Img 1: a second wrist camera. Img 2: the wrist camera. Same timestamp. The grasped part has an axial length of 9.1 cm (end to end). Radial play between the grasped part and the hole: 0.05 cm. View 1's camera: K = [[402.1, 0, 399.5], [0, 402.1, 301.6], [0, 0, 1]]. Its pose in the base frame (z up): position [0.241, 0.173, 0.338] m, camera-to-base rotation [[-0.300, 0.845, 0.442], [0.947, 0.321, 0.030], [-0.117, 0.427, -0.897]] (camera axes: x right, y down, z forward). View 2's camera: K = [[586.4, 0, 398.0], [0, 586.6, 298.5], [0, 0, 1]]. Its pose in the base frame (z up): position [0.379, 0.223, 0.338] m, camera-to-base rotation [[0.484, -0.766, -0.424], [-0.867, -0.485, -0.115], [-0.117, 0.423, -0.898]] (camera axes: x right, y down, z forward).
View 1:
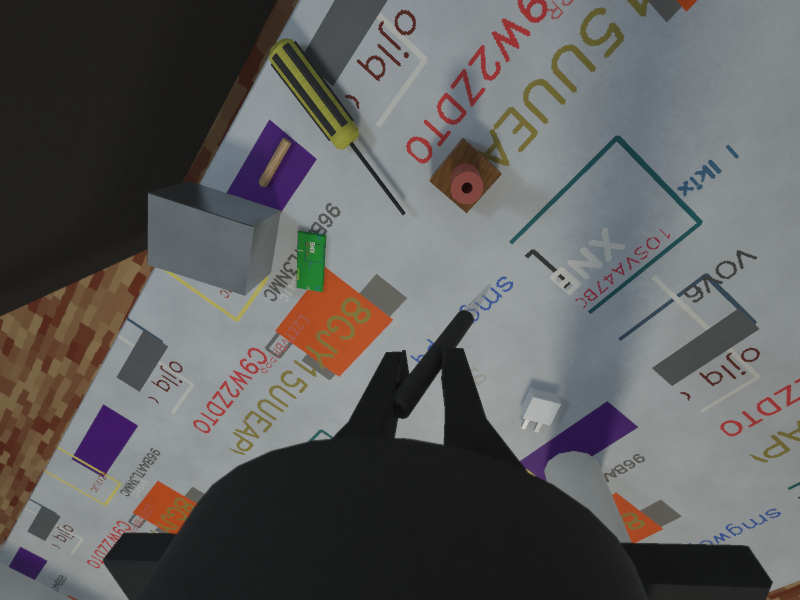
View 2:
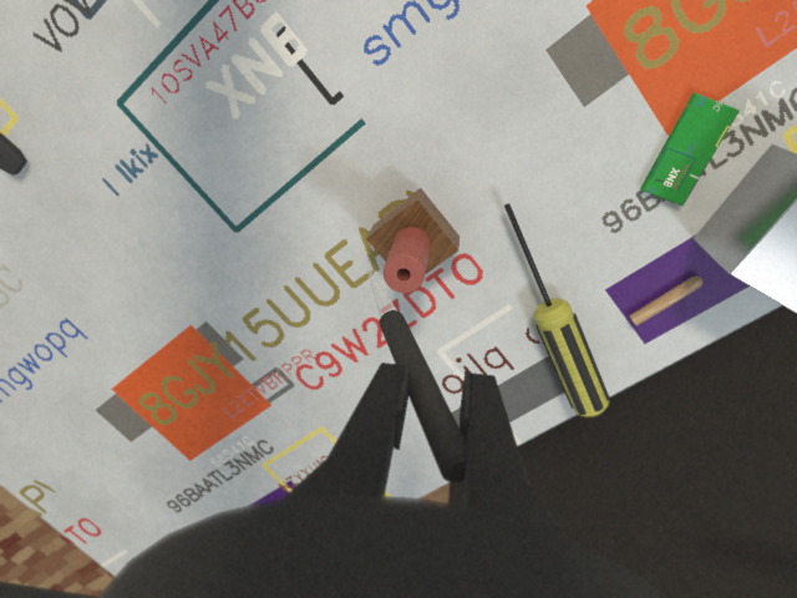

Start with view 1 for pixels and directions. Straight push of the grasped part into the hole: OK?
No. Tilt the grasped part's back end 20° right, pivoting on its tip. Shift the grasped part 10.0 mm left and 30.2 mm up in the image. Then slide it straight in.
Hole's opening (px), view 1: (467, 188)
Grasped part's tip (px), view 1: (489, 284)
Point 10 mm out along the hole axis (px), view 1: (467, 191)
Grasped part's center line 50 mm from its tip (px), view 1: (450, 337)
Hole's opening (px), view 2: (403, 274)
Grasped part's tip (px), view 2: (368, 269)
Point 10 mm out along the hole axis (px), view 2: (401, 283)
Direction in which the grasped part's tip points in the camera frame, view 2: [-0.23, -0.45, 0.86]
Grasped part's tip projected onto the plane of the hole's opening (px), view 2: (395, 206)
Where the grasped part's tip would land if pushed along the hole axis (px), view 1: (480, 239)

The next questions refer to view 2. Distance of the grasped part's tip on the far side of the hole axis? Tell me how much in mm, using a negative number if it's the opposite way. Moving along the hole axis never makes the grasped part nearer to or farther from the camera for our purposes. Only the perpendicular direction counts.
-29.0

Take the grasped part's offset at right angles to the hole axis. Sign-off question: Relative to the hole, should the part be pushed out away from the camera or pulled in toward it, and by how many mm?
Out away from the camera, 29.0 mm
